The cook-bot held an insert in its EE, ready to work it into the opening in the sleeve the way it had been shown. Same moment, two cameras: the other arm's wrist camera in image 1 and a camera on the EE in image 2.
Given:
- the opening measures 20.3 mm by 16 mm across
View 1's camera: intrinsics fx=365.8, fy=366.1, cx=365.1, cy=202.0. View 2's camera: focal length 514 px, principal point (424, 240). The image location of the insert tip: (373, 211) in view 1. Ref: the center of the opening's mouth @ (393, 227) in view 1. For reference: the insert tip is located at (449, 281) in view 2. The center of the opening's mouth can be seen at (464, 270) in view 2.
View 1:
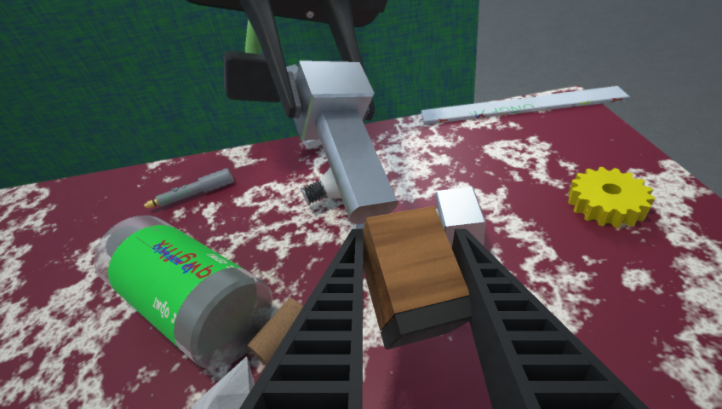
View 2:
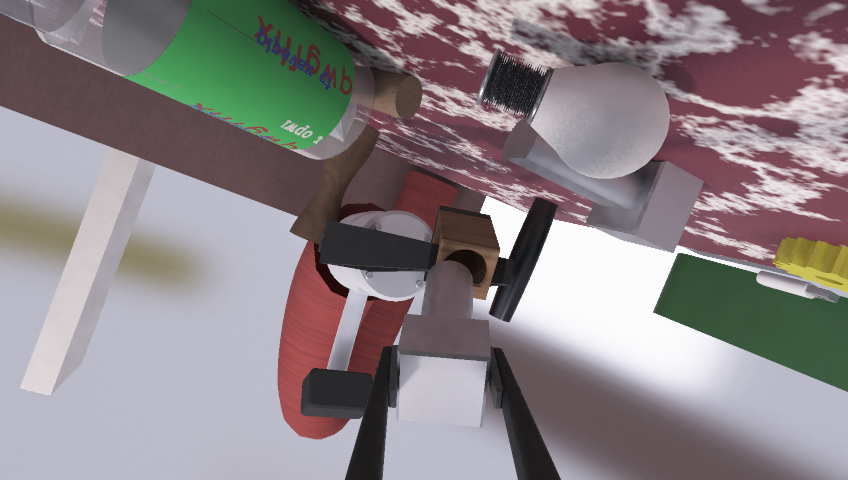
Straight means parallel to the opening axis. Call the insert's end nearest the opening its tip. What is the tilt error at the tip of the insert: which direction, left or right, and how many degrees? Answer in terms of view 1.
Right, 4°
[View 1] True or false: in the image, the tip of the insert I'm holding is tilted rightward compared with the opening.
True
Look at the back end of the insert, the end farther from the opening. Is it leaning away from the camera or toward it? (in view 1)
Toward it
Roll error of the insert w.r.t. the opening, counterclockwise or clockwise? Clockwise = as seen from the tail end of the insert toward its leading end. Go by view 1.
counterclockwise
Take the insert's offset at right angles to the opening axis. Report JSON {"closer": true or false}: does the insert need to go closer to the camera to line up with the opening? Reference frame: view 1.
{"closer": false}
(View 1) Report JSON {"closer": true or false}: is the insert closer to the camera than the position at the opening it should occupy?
{"closer": true}
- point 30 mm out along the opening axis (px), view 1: (372, 165)
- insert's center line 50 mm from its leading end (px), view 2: (444, 353)
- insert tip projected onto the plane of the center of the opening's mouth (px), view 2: (448, 273)
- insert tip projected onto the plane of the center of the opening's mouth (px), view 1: (378, 227)
